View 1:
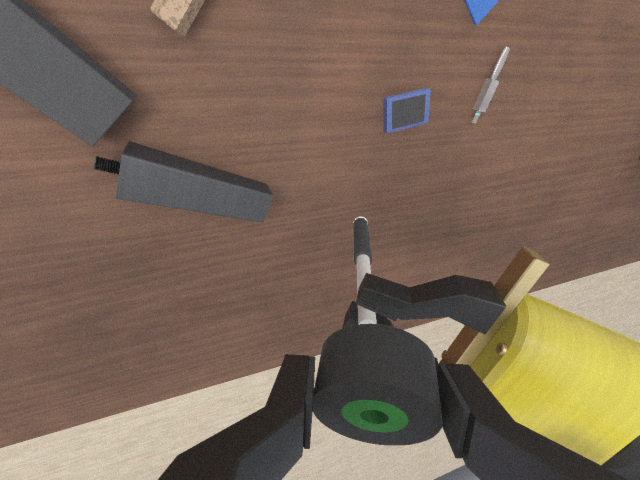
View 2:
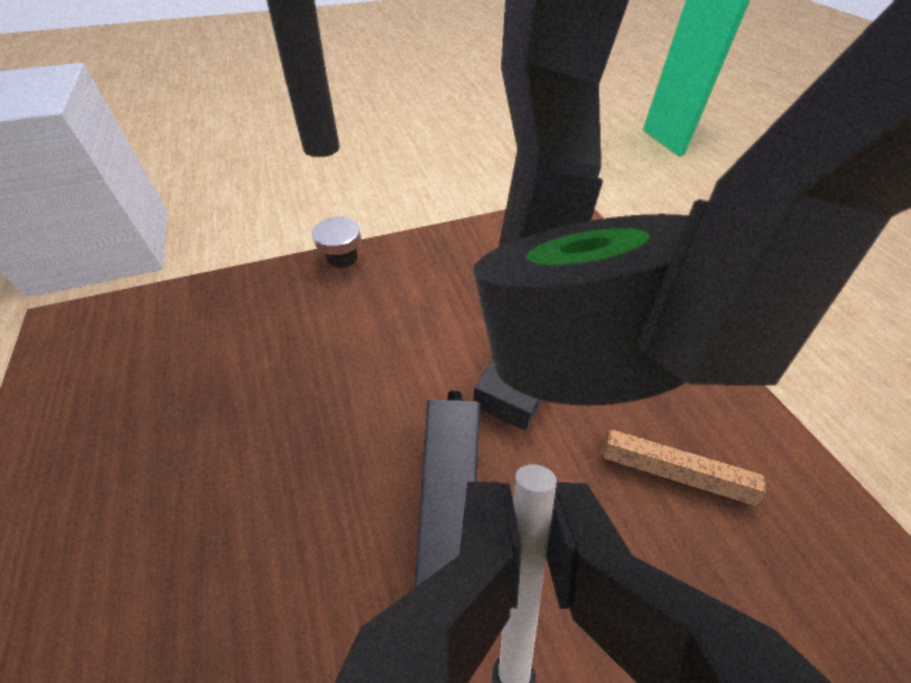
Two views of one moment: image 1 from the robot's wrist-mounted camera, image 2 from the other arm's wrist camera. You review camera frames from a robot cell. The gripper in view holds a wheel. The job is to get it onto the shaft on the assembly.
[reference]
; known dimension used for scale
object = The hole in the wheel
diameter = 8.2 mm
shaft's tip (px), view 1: (367, 327)
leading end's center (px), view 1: (376, 358)
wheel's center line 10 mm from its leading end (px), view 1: (375, 386)
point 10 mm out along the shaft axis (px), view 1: (368, 343)
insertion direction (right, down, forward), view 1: [0.09, -0.40, 0.91]
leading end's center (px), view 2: (597, 349)
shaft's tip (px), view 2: (535, 477)
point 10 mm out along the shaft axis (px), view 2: (540, 435)
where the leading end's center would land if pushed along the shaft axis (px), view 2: (578, 471)
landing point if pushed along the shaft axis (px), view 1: (371, 309)

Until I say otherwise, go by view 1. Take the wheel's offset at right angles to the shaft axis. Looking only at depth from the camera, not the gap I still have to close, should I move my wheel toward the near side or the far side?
Toward the far side.

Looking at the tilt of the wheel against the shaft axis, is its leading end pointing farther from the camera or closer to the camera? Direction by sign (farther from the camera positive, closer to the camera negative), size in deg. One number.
-13

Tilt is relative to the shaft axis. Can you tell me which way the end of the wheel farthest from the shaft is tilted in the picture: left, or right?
Left

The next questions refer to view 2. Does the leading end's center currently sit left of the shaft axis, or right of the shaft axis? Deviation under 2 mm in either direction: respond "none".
right
